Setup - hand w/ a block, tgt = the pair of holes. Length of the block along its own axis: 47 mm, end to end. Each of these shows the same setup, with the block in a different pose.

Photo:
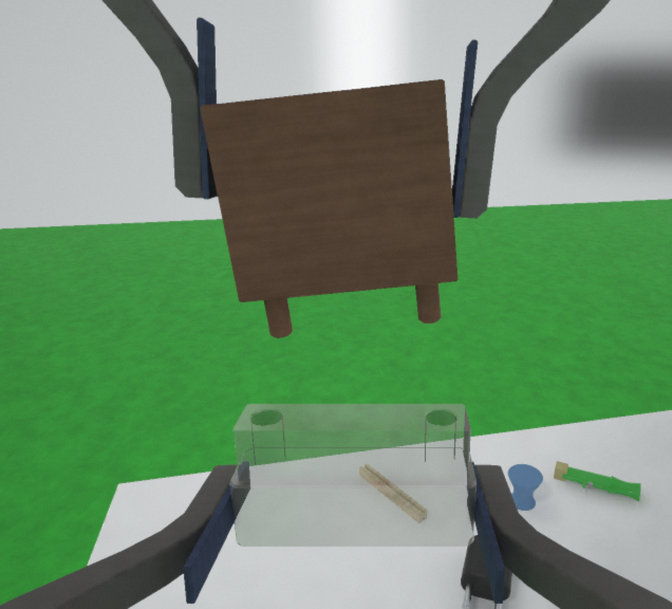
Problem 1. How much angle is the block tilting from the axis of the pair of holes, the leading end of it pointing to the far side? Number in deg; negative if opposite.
0
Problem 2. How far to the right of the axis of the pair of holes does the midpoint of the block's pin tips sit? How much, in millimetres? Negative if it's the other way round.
0.8
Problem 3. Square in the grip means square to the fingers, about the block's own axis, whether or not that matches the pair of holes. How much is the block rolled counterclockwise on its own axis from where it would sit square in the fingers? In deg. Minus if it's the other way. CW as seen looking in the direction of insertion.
0
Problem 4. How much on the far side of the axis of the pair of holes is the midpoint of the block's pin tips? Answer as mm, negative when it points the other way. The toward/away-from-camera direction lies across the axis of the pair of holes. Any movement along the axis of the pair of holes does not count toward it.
20.5
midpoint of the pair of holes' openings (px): [353, 416]
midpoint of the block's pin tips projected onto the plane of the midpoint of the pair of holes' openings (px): [356, 370]
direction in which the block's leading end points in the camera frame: [0.10, 0.95, 0.31]

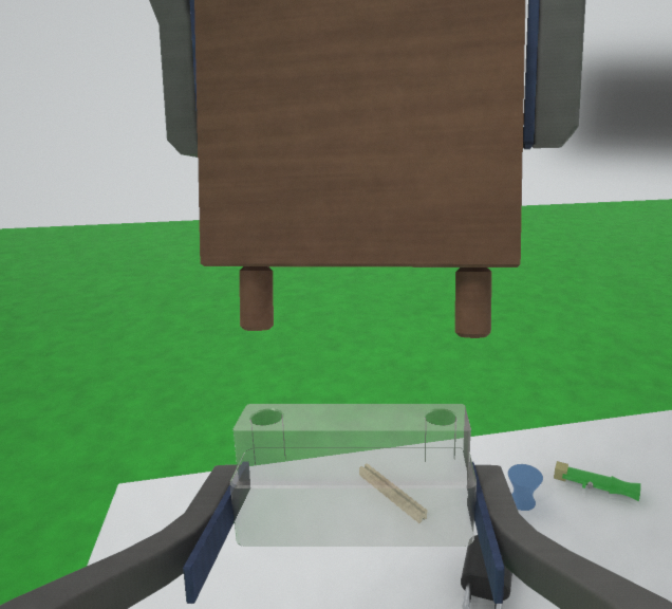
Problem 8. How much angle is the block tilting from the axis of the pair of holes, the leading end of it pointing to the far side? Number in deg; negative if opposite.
-13
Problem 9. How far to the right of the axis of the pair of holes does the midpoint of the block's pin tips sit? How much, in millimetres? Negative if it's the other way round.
1.3
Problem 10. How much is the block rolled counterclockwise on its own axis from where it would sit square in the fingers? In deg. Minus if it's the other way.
0
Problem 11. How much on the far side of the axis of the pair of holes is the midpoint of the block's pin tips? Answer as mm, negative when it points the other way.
-16.1
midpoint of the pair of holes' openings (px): [353, 416]
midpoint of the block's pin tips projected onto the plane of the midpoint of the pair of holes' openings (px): [362, 467]
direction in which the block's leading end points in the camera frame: [0.00, 1.00, 0.07]
